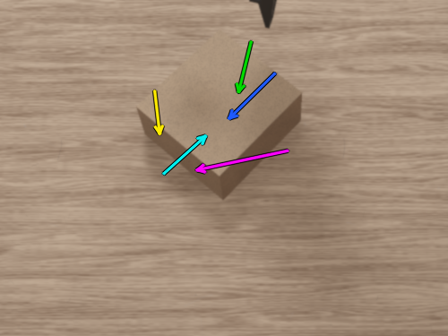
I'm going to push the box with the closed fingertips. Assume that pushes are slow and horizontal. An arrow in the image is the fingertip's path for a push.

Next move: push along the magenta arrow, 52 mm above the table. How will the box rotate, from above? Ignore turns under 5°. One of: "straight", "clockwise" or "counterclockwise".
clockwise
